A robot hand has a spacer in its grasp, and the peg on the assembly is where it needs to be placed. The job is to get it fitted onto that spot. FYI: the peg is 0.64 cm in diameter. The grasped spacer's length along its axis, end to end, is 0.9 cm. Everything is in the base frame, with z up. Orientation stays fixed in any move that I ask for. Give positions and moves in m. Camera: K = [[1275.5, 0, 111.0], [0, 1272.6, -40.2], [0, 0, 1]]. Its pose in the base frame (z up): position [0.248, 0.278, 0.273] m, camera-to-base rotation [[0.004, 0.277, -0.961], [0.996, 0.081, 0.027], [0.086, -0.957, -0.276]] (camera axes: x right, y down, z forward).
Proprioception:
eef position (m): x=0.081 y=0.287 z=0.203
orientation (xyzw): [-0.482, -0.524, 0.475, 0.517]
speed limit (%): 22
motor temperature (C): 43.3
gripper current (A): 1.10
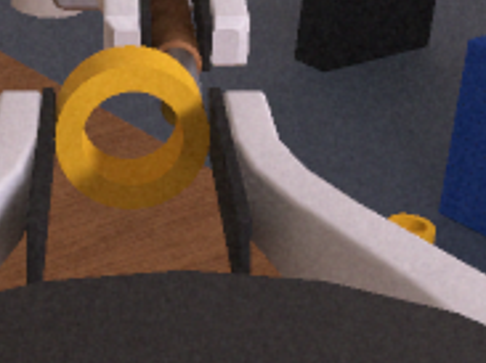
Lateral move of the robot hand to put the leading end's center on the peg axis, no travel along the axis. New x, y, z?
x=0.081 y=0.295 z=0.204
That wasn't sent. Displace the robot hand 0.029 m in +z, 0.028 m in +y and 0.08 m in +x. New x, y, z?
x=0.161 y=0.315 z=0.232
